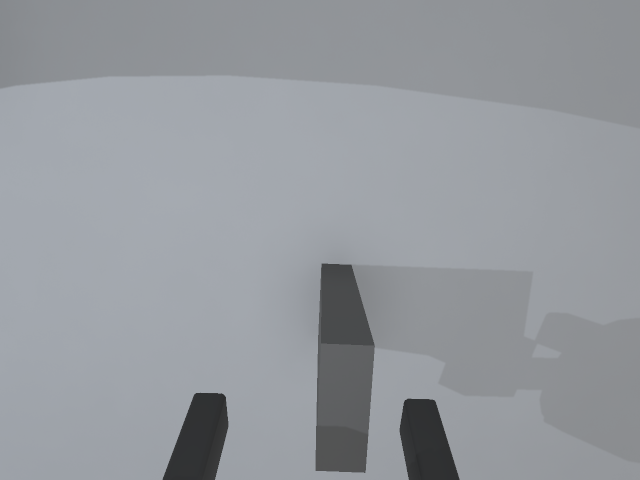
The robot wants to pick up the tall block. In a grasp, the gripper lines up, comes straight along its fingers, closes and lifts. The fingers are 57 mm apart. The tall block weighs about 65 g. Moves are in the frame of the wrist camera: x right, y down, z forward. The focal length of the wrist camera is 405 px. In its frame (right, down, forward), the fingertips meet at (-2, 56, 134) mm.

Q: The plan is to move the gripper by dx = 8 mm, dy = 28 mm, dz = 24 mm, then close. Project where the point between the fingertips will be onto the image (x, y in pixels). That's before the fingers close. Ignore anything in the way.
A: (335, 454)

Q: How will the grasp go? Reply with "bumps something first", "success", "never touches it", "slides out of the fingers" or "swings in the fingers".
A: never touches it
